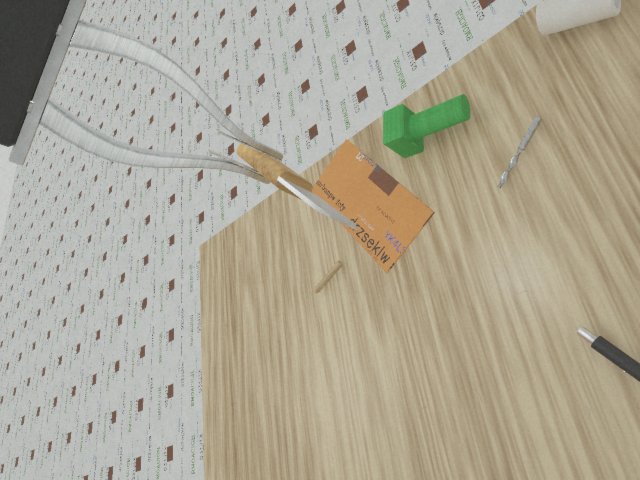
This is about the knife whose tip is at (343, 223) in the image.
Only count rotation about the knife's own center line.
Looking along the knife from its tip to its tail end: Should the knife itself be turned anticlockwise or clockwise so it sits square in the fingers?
anticlockwise
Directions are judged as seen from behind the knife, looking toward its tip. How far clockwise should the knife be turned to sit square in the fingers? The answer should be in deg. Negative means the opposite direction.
3.0
